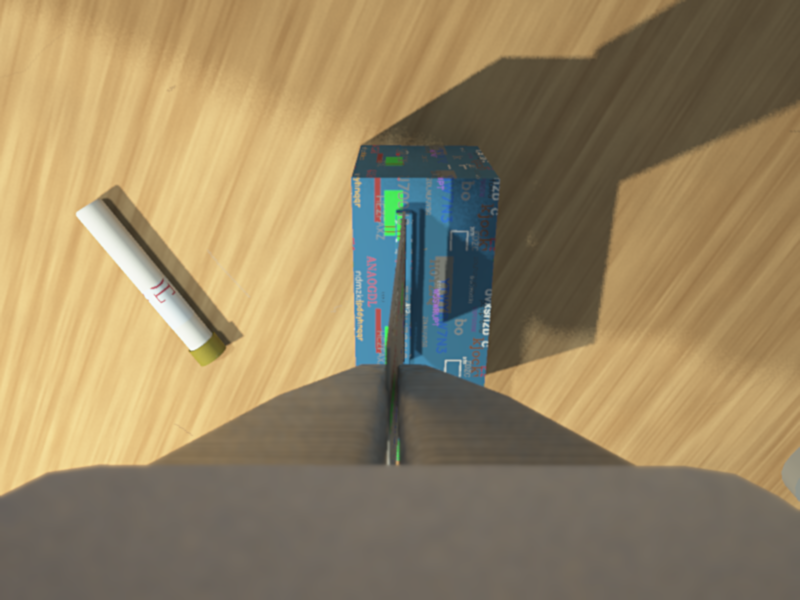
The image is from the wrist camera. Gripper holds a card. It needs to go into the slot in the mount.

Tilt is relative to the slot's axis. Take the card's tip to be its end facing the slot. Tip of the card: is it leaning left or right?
Right.
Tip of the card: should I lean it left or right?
Left.
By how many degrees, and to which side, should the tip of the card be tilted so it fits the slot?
2.8° to the left
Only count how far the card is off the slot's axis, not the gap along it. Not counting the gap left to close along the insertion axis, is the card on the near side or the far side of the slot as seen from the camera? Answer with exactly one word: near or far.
near
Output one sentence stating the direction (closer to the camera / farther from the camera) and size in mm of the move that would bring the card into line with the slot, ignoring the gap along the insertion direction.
Move it 6.4 mm farther from the camera.
